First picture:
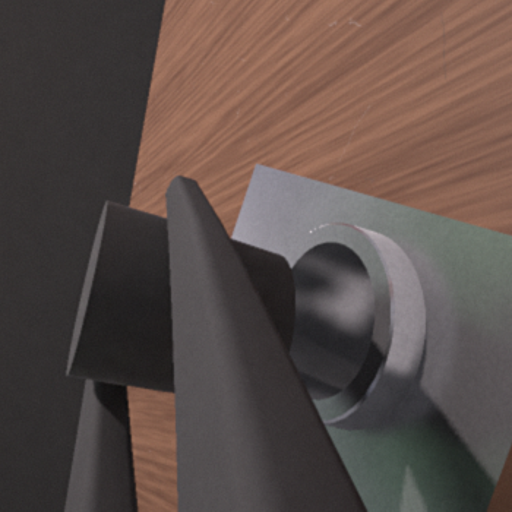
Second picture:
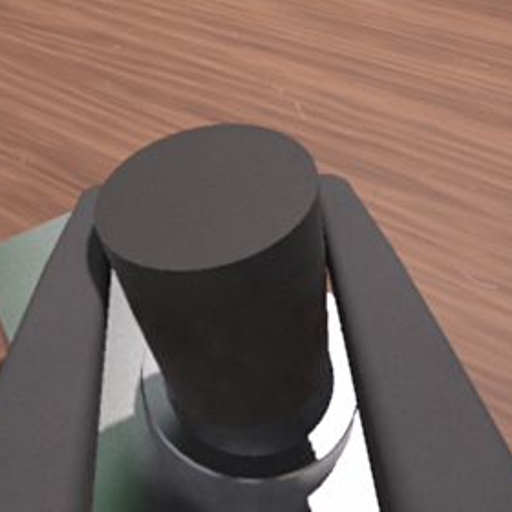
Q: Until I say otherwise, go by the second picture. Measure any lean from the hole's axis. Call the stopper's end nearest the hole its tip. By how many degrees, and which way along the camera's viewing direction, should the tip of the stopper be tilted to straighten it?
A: 7° away from the camera

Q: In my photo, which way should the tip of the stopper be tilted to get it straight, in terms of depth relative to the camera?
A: Away from the camera

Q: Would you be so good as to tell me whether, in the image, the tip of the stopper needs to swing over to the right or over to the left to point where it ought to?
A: It needs to swing 10° over to the left.

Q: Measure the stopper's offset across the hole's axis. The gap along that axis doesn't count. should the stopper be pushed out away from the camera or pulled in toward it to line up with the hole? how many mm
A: pushed out away from the camera, 5.0 mm

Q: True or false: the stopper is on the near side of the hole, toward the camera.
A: True
